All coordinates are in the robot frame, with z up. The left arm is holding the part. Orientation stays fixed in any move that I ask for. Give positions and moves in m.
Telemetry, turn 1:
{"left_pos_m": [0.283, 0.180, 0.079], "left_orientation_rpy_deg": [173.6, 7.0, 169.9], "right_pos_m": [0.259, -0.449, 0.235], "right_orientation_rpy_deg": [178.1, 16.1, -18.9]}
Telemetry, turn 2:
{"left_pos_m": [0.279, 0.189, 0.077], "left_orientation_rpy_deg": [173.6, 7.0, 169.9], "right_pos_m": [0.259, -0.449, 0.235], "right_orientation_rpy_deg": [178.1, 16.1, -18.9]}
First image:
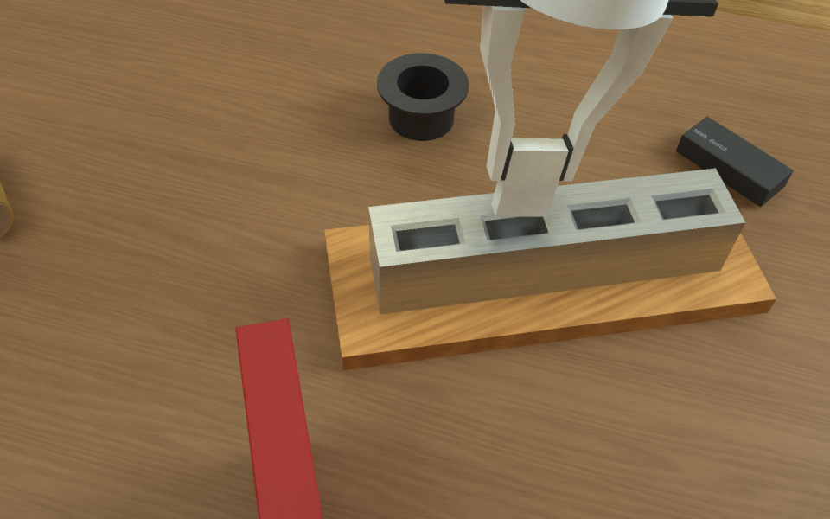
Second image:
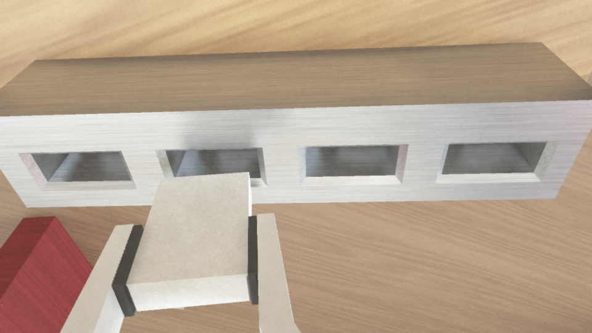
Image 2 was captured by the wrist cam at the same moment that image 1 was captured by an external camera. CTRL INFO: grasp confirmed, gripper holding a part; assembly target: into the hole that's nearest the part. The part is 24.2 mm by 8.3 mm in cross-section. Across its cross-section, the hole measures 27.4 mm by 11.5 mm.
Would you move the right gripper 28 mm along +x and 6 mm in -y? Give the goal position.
[0.287, -0.455, 0.235]

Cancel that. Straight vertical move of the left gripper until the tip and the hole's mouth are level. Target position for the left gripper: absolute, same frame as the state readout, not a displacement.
[0.279, 0.189, 0.069]
